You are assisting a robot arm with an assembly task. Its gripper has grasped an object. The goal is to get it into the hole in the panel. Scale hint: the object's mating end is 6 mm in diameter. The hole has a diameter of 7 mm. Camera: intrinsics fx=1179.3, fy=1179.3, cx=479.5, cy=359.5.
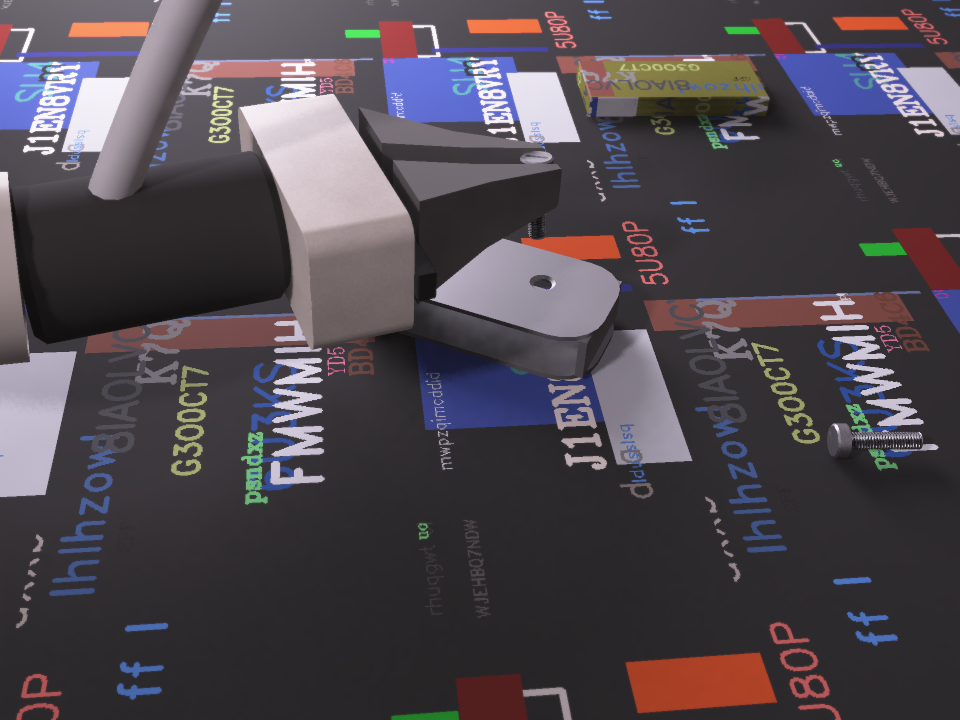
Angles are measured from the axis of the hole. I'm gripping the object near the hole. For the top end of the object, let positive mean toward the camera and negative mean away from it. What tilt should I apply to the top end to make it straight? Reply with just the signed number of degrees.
8
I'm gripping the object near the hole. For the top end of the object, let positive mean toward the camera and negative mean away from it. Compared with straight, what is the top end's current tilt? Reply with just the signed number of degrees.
-8
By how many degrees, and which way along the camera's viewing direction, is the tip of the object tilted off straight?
8° toward the camera
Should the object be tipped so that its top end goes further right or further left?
right
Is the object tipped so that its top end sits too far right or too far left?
left
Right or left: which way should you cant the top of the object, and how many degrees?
Right, 5 degrees
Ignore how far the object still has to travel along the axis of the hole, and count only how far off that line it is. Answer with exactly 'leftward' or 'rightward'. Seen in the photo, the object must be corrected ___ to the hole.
rightward
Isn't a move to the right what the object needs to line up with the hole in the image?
Yes
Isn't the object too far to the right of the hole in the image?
No
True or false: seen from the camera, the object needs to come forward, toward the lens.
False
